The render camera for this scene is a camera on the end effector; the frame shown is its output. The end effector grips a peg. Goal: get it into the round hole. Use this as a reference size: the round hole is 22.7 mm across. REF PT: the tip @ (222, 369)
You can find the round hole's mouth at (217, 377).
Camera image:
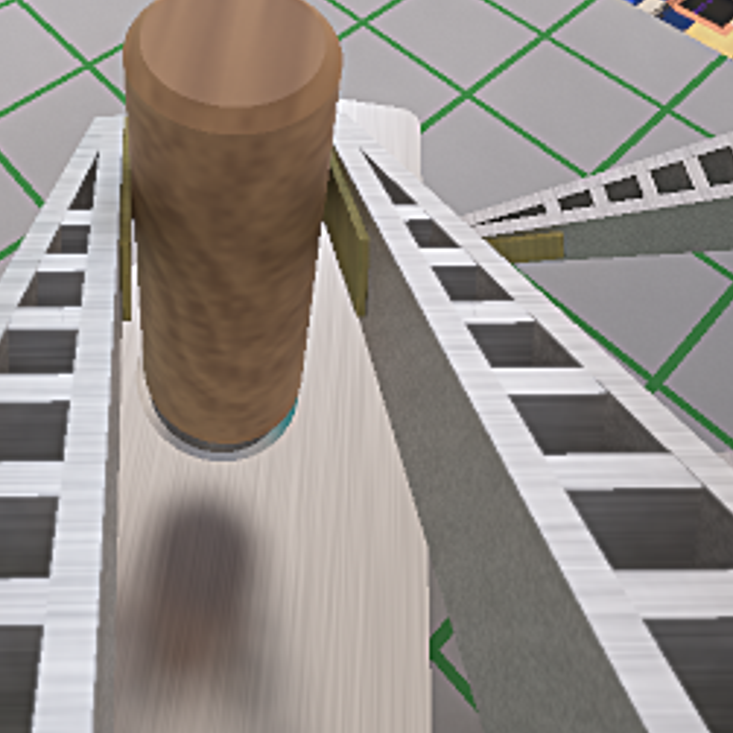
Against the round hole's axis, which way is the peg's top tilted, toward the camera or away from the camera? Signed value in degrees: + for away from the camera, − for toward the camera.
0
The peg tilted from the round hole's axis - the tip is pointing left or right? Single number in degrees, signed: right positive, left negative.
2
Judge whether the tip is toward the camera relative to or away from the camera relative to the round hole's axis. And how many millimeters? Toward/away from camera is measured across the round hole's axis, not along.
14.7 mm toward
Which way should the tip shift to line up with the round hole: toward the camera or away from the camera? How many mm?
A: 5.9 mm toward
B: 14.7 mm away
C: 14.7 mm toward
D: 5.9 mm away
B
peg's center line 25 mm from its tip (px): (225, 259)
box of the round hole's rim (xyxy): [148, 314, 286, 448]
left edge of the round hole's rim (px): (149, 367)
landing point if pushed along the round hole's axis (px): (212, 470)
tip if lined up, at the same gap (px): (226, 272)
